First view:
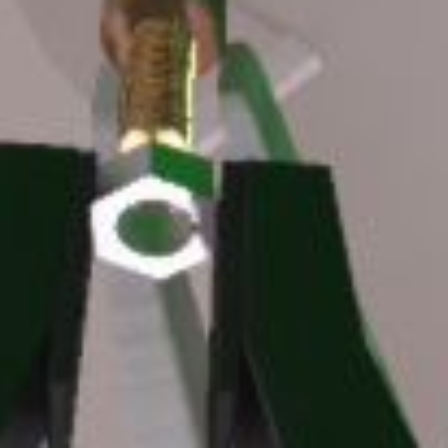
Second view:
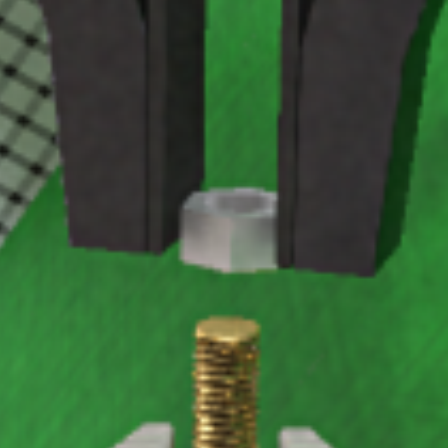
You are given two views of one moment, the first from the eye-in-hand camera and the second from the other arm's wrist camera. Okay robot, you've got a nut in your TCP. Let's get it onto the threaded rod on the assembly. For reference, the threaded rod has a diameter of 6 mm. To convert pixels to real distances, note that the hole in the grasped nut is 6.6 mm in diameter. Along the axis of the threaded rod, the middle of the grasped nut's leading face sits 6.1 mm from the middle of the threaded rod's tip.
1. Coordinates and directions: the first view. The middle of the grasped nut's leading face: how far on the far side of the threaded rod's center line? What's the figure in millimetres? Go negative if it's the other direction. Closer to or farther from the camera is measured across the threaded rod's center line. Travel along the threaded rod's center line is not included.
-1.4
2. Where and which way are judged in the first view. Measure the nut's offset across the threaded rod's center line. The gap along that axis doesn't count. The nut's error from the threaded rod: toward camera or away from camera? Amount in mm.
Toward camera, 1.4 mm.
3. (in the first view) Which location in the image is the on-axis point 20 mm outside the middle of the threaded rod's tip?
(140,319)
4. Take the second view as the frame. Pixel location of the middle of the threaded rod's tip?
(227,326)
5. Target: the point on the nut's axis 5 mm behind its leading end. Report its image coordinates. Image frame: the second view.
(240,204)
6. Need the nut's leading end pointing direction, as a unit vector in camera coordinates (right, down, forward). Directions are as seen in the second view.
[-0.04, 0.96, 0.27]
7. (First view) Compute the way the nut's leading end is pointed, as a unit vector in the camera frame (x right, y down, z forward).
[-0.02, -0.64, 0.77]
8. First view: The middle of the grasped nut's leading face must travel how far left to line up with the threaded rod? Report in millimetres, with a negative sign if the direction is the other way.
0.6
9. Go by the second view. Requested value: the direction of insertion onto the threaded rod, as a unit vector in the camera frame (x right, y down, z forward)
[-0.04, 0.96, 0.27]
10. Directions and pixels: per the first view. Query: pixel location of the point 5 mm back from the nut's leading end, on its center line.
(155,227)
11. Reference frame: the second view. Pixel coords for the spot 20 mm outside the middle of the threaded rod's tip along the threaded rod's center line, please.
(231,109)
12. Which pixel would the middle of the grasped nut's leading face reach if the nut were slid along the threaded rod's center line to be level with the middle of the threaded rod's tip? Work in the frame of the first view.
(161,138)
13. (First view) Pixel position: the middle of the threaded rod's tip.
(153,150)
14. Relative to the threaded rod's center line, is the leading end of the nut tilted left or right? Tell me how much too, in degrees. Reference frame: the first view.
0.0 degrees
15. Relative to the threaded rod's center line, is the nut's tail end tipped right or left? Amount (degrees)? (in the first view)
0.0 degrees
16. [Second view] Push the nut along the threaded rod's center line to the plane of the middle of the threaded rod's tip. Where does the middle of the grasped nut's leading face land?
(238,322)
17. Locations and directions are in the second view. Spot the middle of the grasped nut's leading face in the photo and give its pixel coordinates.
(239,257)
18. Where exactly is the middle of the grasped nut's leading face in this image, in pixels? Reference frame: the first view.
(158,186)
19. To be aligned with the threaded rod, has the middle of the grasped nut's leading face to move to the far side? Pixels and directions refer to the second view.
No
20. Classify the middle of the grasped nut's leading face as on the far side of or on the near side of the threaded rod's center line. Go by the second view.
Far side
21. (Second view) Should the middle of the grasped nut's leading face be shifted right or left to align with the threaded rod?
Left
